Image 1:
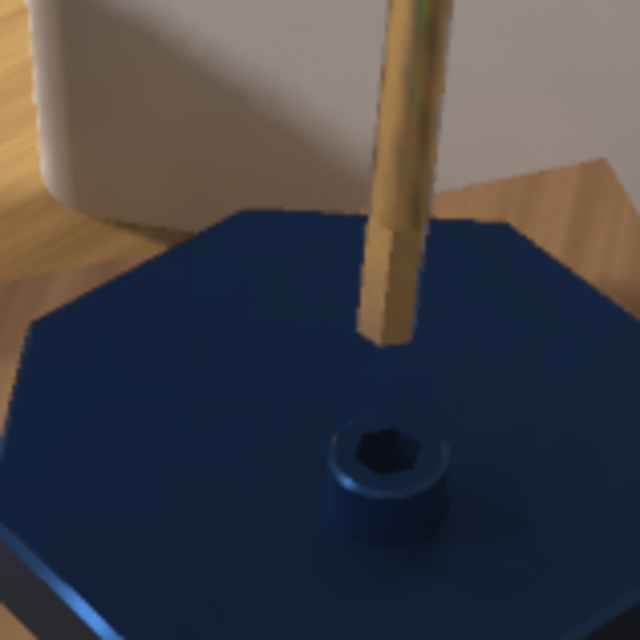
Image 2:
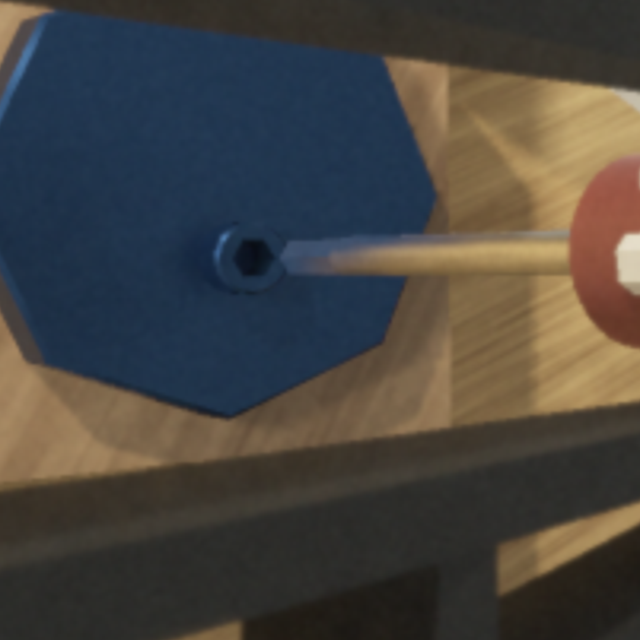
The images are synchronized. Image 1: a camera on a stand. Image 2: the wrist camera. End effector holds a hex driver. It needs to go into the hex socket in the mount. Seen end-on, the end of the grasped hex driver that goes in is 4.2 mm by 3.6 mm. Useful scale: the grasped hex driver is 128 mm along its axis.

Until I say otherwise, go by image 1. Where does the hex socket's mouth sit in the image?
[387, 451]
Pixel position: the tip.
[386, 329]
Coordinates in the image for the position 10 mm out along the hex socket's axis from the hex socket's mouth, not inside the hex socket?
[386, 342]
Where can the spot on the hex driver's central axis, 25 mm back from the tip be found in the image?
[418, 23]
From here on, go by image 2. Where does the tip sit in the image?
[297, 257]
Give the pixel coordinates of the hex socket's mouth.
[253, 258]
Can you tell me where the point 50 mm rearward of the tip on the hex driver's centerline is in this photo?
[599, 252]
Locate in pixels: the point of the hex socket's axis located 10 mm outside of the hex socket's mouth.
[292, 258]
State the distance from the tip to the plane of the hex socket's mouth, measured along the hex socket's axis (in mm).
11.1 mm
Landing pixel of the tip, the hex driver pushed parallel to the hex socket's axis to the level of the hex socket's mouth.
[254, 257]
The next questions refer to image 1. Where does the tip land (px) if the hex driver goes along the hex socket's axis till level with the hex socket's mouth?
[388, 450]
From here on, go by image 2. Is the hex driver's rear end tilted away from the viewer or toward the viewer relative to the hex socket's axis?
Away
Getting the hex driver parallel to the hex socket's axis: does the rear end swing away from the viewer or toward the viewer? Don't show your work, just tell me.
Toward
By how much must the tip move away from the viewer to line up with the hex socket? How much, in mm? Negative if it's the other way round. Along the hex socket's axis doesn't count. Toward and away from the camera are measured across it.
0.0
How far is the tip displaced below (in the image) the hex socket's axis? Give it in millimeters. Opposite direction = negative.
-0.1
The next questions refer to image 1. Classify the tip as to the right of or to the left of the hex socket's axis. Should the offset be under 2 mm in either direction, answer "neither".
neither
